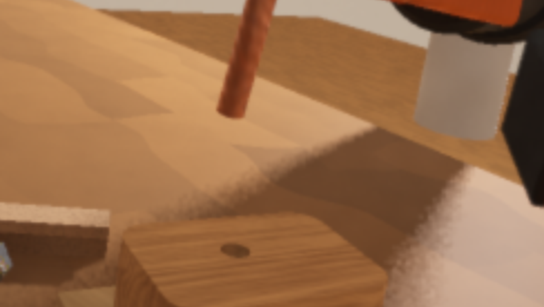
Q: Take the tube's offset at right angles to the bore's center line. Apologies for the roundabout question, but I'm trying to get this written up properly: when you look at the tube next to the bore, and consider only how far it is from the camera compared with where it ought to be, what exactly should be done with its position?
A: Move it farther from the camera
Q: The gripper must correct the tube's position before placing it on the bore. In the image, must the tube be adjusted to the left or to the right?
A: To the right
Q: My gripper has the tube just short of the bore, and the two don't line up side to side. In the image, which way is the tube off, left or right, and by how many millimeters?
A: Left, 7.3 mm
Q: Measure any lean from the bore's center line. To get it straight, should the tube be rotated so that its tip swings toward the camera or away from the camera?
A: Toward the camera
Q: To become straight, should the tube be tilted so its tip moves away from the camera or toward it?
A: It should be tilted so its tip moves toward the camera.
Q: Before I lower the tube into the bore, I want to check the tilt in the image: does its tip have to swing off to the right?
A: Yes
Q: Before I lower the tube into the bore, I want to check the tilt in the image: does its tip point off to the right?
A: No
